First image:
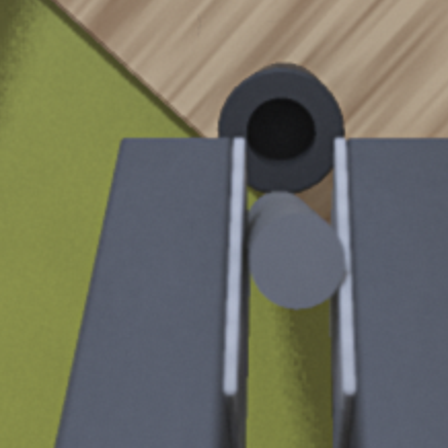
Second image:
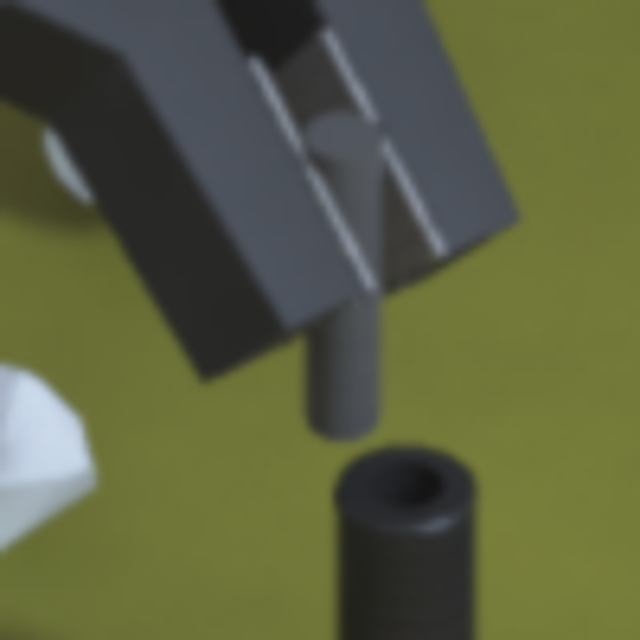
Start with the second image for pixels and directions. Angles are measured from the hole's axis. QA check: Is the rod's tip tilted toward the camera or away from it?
The tip is tilted 6° away from the camera.
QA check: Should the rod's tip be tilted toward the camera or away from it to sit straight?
The tip should be tilted 6° toward the camera.
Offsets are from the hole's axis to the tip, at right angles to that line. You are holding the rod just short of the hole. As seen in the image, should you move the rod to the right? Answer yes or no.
Yes
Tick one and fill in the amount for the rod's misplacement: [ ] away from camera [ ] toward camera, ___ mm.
Away from camera, 7 mm
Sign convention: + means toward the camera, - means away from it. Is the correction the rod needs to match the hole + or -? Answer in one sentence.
The correction is +.
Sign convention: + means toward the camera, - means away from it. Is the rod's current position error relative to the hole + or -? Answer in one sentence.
The error is -.
